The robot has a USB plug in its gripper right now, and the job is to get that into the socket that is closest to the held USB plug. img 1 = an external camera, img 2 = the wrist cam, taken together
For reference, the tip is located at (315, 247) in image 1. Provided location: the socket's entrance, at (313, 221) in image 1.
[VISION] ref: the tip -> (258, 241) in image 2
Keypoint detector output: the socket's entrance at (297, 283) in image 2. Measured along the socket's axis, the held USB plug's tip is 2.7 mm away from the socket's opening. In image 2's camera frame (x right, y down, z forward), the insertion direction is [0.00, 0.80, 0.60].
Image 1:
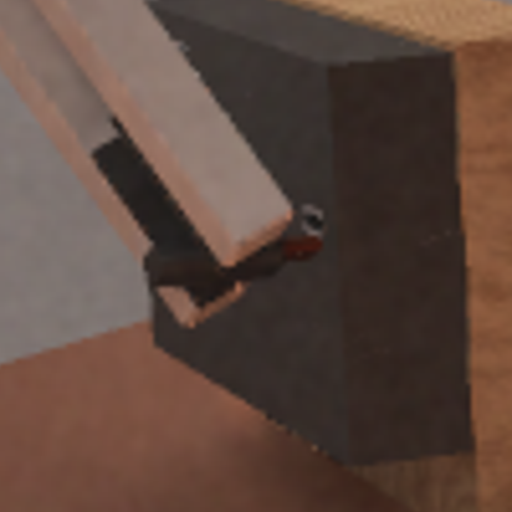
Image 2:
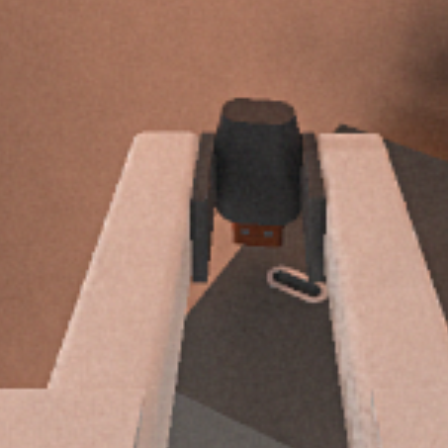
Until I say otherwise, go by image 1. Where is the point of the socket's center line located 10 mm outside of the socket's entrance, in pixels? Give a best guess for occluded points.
(254, 228)
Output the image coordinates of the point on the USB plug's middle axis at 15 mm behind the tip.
(226, 257)
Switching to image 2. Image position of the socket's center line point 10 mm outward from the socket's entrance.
(298, 238)
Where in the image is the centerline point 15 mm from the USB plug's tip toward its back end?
(258, 172)
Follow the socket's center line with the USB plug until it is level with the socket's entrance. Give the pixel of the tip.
(257, 253)
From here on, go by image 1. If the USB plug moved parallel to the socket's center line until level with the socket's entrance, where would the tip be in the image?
(331, 245)
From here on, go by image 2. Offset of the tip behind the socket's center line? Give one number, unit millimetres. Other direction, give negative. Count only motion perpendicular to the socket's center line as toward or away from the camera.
6.4
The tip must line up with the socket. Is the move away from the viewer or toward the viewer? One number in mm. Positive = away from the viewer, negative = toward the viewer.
-6.4
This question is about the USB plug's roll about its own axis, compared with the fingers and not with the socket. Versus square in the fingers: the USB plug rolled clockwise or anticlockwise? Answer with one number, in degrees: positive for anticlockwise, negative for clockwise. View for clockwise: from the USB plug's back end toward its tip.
-6
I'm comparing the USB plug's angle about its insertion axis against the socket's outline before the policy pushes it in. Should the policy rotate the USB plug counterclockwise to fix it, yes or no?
No.
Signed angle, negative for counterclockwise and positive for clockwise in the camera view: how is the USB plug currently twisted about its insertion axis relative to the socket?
-24°
